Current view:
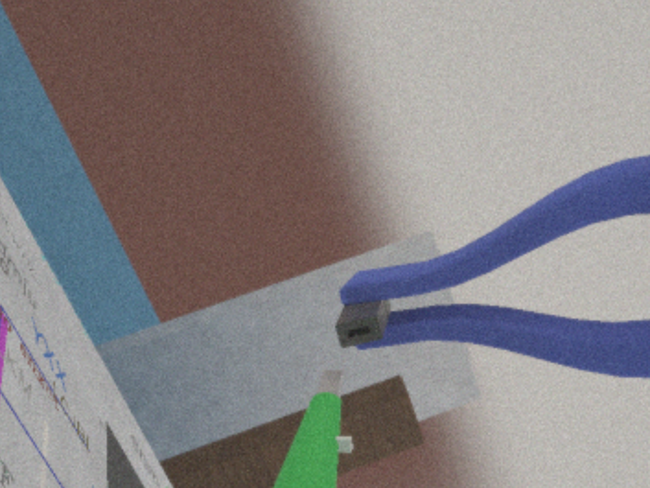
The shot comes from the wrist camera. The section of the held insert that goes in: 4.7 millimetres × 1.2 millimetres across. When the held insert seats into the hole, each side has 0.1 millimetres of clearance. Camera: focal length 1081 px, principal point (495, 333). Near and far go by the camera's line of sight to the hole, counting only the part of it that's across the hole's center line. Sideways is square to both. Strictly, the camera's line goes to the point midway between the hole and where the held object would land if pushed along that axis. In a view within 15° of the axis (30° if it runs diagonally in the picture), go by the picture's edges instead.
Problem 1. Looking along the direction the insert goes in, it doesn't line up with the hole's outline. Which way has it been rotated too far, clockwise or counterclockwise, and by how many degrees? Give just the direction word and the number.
clockwise 15
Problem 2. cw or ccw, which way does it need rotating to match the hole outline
ccw
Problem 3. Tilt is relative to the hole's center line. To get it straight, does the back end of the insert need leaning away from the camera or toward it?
Toward the camera
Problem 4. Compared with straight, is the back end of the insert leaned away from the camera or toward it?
Away from the camera
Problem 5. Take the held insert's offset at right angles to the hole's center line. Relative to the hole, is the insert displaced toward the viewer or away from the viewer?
Away from the viewer
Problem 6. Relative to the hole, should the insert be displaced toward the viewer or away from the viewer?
Toward the viewer
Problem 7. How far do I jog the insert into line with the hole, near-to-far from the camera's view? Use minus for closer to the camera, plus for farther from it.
-7.9 mm
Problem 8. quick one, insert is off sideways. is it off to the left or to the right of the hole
to the left
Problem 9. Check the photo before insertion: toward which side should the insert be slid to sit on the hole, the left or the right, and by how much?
The right, 2.0 mm
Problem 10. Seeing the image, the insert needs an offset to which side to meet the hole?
The right
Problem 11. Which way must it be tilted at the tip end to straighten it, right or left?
right
